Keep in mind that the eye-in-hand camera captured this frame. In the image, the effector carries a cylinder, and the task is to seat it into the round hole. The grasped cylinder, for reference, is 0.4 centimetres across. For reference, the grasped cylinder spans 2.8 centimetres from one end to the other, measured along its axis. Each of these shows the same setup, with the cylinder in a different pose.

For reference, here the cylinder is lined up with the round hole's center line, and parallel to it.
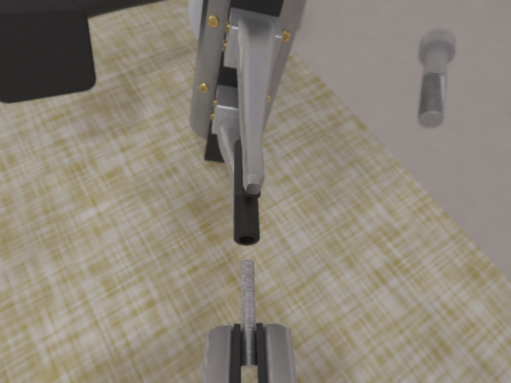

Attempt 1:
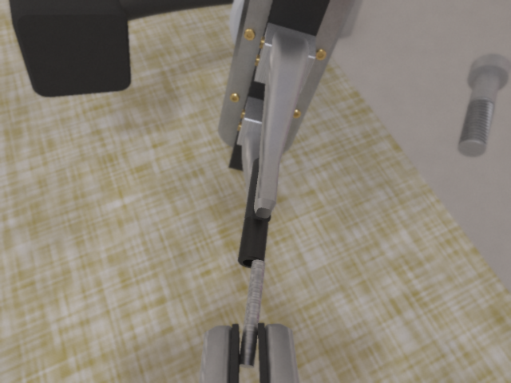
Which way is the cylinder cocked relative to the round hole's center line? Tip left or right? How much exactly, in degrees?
0.0°

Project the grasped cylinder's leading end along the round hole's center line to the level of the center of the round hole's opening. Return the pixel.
(259, 259)

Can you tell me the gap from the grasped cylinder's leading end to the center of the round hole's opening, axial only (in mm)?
1.1 mm

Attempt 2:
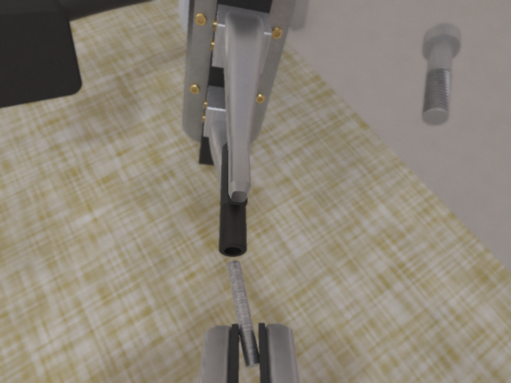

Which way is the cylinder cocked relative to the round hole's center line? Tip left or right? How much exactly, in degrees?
Left, 10.3°

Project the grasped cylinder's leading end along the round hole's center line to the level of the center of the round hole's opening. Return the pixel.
(233, 257)

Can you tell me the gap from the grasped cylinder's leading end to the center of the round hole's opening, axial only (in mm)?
1.9 mm
